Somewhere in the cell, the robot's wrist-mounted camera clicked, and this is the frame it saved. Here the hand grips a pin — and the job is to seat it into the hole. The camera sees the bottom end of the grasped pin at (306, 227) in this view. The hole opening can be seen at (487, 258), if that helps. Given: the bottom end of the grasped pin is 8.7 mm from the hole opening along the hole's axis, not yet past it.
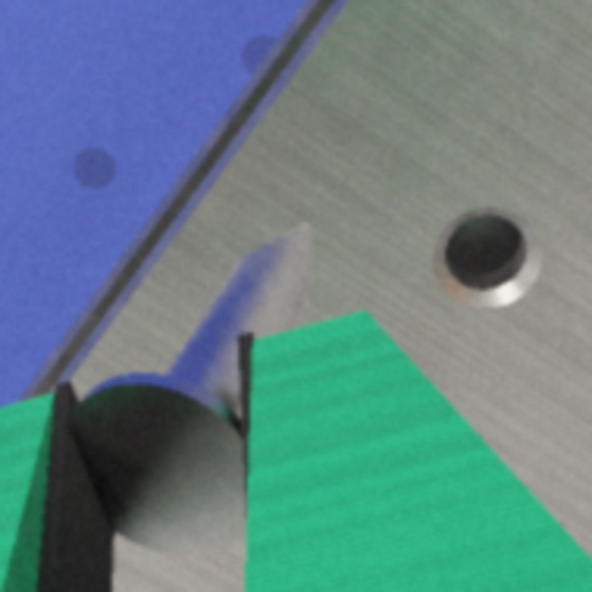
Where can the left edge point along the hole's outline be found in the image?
(446, 266)
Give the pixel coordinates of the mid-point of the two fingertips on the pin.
(175, 413)
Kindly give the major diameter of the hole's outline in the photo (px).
83
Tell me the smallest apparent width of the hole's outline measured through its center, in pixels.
75
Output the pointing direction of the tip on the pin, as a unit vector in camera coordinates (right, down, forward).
[0.34, -0.54, 0.77]
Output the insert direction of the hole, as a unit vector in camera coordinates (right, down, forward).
[0.04, -0.44, 0.90]
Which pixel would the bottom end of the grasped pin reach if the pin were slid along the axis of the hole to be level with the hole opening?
(303, 180)
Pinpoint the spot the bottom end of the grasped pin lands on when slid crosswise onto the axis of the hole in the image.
(502, 309)
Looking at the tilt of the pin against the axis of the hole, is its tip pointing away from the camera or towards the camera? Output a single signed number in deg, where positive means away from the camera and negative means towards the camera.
-5
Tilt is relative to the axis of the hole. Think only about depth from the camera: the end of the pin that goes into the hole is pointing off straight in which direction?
Toward the camera
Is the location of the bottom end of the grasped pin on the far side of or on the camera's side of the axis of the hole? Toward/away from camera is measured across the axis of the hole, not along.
camera's side
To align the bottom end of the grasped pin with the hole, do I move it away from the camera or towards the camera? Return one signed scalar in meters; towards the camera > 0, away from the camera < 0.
-0.0082
